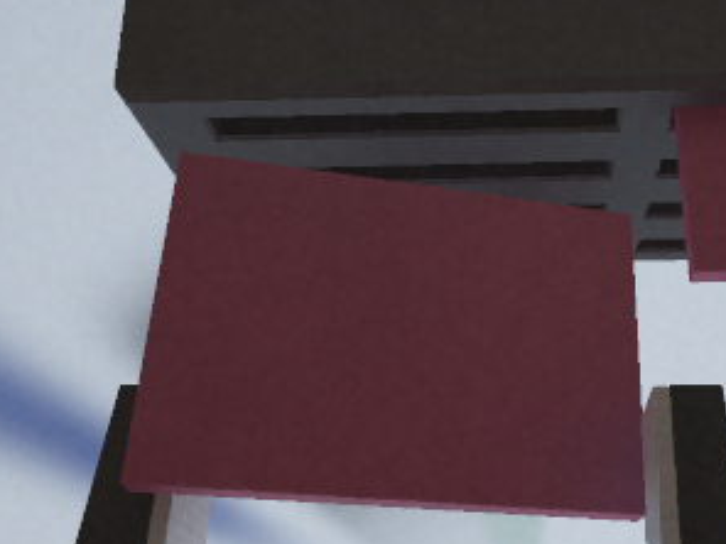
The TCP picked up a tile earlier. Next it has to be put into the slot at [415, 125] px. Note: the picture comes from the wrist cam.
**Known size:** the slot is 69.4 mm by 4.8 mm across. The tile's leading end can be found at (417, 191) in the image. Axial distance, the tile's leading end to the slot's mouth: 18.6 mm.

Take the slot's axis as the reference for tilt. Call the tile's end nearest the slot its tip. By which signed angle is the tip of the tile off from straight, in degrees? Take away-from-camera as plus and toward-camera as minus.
+4°
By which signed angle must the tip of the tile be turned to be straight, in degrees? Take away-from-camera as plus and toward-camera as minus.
-4°
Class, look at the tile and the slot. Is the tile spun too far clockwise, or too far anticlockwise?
clockwise
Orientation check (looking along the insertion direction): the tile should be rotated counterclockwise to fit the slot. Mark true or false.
True
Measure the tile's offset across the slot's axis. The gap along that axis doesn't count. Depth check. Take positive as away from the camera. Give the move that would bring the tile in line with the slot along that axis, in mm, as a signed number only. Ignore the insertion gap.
+8
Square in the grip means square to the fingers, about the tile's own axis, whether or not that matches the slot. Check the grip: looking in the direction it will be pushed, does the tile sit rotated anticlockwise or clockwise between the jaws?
It sits rotated clockwise between the jaws.
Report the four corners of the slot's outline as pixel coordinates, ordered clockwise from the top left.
(206, 120), (619, 110), (616, 129), (217, 138)
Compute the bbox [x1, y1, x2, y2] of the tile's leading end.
[180, 150, 631, 227]
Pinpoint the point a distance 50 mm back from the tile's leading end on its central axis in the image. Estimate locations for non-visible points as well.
(400, 502)
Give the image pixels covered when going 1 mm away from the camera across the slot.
3.8
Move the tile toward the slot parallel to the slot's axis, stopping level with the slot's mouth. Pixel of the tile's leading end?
(418, 91)
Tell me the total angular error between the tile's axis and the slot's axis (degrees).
4°
